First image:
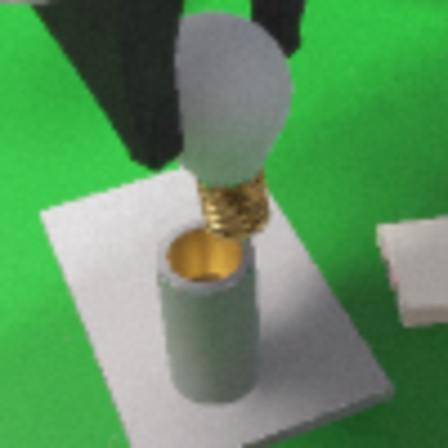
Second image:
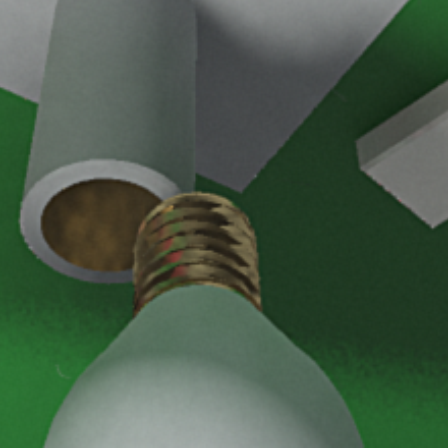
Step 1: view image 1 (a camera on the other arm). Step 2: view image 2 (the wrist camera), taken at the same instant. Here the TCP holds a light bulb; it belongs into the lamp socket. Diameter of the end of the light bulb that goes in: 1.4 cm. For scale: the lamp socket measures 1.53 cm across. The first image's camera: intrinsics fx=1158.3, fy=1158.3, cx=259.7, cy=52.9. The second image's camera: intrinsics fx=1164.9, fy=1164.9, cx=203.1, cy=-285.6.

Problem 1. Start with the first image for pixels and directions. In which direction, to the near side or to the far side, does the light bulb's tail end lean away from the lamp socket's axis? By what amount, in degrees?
Far side, 7 deg
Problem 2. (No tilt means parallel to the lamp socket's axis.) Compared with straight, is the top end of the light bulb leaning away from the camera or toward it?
Away
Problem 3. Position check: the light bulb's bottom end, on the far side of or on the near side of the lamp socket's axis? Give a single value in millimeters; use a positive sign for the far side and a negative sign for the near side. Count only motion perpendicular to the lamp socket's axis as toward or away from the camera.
7.1
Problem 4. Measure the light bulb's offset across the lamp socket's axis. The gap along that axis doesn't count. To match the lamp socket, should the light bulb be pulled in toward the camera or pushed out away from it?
Pulled in
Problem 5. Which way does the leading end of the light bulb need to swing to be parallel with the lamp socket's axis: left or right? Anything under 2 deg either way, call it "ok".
Left
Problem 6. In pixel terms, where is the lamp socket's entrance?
(204, 253)
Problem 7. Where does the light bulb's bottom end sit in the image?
(238, 221)
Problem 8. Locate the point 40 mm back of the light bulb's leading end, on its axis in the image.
(206, 52)
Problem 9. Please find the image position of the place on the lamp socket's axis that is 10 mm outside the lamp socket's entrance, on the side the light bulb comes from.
(201, 217)
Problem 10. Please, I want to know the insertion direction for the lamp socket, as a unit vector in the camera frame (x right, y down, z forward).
[0.04, 0.81, 0.59]
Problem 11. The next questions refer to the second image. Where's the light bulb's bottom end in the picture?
(195, 238)
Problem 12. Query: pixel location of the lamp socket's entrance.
(106, 226)
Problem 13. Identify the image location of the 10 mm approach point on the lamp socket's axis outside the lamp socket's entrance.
(100, 304)
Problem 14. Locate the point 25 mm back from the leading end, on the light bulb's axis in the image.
(201, 435)
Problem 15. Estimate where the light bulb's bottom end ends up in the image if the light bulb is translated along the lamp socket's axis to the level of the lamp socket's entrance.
(195, 231)
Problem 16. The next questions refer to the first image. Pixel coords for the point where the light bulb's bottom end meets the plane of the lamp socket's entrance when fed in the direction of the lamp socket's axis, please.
(238, 224)
